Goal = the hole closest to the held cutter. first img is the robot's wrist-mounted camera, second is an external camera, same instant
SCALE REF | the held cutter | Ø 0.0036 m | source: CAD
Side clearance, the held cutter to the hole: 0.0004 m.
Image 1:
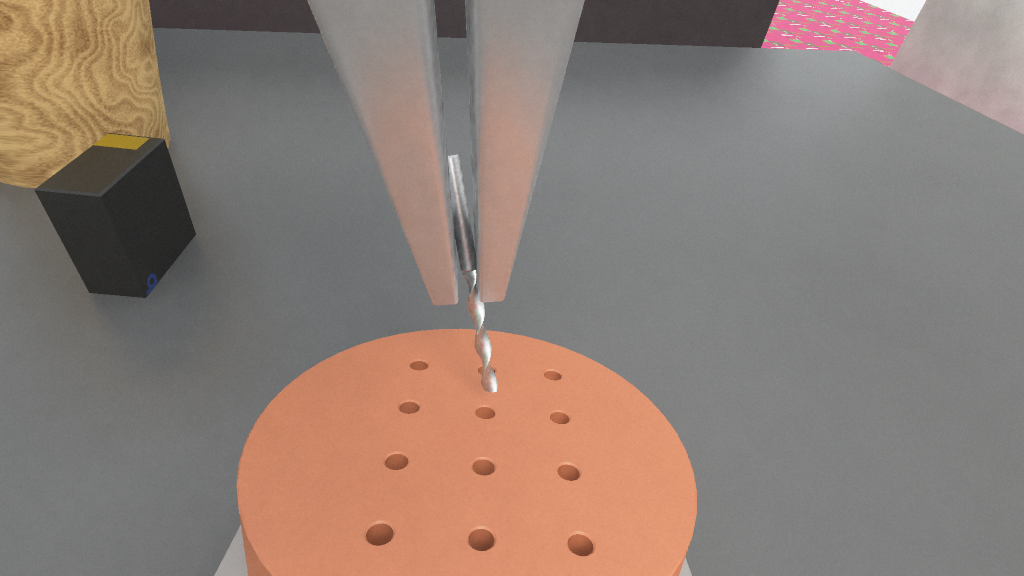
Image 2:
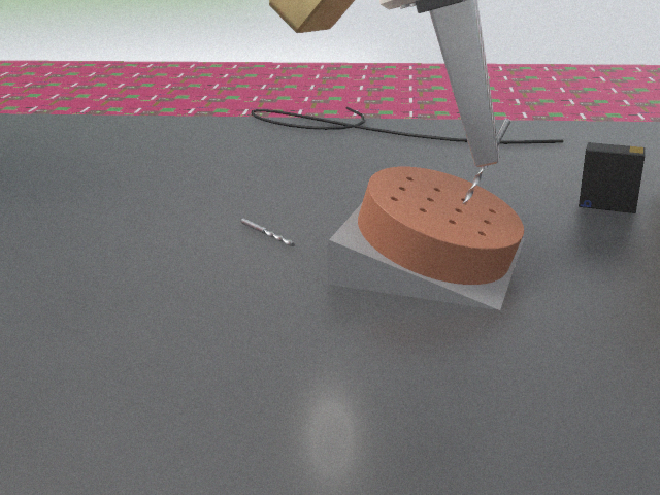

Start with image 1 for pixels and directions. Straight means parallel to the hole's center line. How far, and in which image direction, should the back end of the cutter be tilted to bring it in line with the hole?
14.0° to the right
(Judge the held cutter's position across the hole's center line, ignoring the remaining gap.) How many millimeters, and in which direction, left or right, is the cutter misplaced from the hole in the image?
0.6 mm, right
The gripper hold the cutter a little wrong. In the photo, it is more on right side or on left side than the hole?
Right side
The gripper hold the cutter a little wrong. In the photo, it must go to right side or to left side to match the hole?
Left side
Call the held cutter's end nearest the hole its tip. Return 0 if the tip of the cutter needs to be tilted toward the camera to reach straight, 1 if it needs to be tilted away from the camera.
1
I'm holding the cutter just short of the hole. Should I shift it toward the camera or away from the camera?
I should shift it toward the camera.
